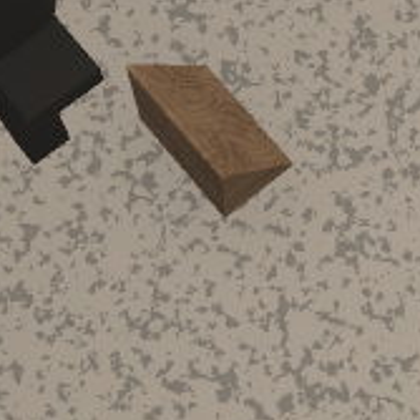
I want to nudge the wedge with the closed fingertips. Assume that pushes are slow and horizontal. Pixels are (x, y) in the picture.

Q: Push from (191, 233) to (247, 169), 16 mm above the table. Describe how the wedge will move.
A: It slides, and turns counterclockwise by about 35° (seen from above).
